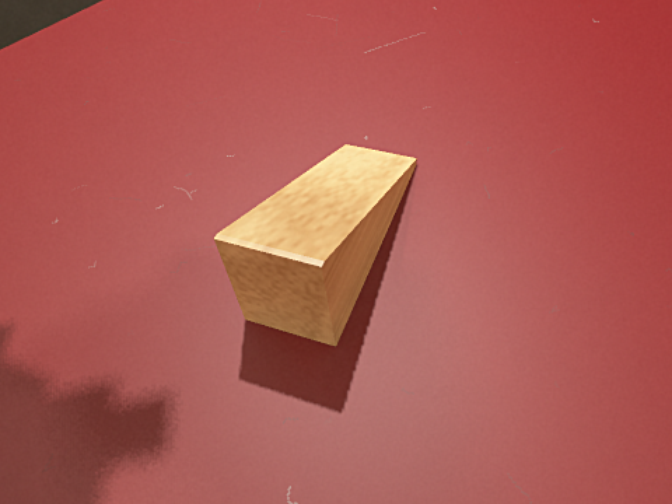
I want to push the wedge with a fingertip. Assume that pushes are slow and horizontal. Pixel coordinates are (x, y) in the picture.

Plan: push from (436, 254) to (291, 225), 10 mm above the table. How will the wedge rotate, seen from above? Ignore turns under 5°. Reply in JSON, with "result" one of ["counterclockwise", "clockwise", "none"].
{"result": "counterclockwise"}
